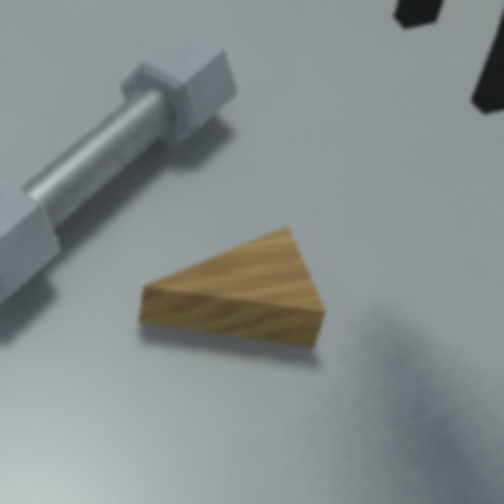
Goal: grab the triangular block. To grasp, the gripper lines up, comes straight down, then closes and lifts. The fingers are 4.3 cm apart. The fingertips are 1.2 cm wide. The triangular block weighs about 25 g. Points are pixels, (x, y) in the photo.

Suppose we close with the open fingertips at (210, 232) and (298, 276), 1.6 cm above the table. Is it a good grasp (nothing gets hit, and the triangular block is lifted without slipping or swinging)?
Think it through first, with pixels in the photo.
Way in: a finger hits the triangular block at (304, 263).
Answer: No
